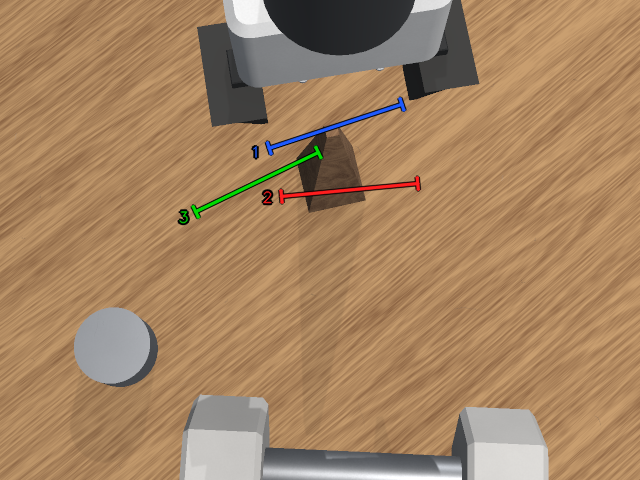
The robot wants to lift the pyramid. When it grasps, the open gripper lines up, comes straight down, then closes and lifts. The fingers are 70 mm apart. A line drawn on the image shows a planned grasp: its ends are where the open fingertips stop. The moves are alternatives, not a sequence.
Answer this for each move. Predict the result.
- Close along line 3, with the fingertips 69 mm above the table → A finger hits the pyramid on the way in.
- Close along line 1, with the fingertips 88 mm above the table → The fingers miss it, and close on air.
